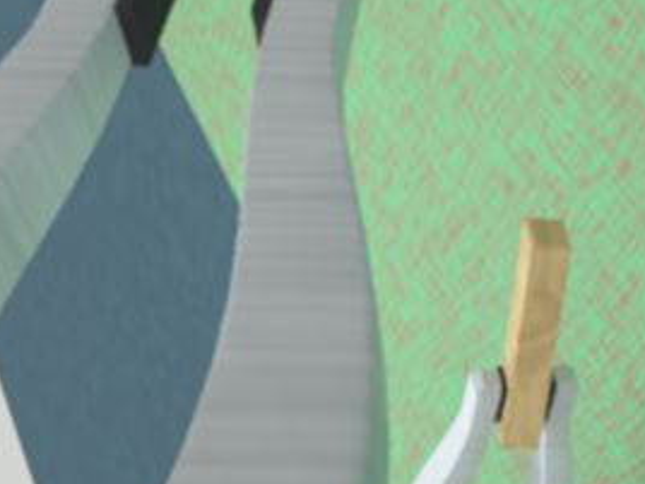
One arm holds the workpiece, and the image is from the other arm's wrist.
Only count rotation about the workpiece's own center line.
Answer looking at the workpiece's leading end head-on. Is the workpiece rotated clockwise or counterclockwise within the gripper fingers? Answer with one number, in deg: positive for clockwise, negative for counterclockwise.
8

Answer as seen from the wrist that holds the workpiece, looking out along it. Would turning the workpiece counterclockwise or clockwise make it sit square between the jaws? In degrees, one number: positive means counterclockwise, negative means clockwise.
-8
